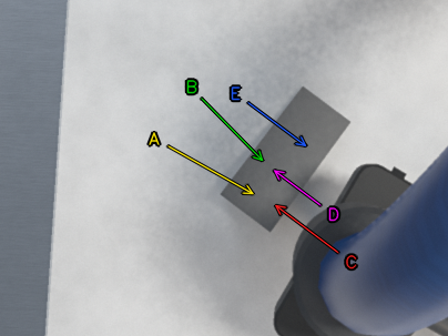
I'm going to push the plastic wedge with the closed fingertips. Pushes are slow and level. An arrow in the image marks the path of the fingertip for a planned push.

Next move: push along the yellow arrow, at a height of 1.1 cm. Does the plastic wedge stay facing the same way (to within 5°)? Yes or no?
No
